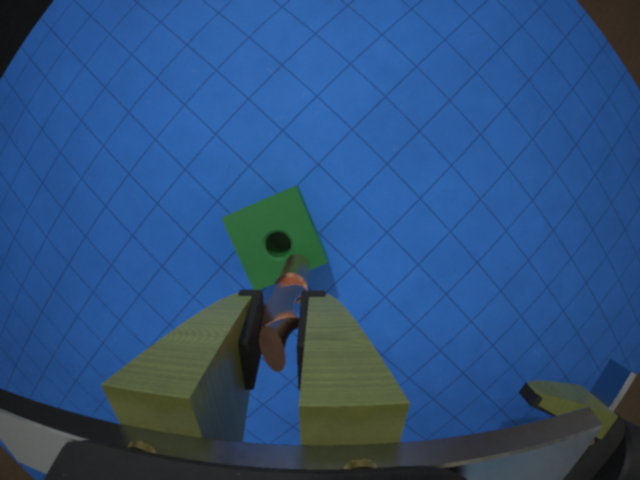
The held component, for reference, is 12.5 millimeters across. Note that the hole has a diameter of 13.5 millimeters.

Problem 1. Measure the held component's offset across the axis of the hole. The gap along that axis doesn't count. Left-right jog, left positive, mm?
11 mm
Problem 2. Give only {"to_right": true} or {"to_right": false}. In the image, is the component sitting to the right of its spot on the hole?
{"to_right": true}
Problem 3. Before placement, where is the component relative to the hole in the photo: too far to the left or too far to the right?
It's too far to the right.
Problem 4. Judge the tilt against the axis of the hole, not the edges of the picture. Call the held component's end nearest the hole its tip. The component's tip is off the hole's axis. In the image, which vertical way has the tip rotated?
Down
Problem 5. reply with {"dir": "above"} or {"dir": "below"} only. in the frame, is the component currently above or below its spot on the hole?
{"dir": "below"}
